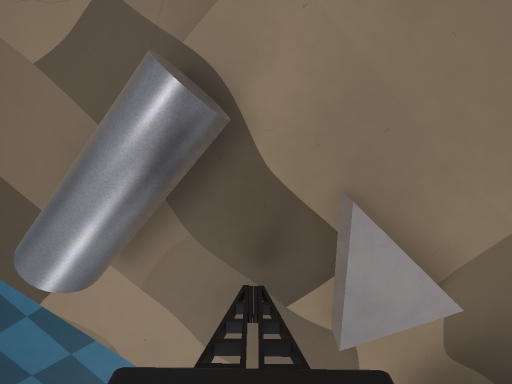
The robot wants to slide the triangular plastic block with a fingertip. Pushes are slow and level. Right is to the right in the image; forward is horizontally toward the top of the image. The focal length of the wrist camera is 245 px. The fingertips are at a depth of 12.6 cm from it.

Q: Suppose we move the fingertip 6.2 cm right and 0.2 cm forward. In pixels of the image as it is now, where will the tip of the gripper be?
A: (375, 286)

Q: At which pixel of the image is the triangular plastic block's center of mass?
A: (378, 283)

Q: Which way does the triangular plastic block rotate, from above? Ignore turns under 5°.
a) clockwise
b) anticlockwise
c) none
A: c
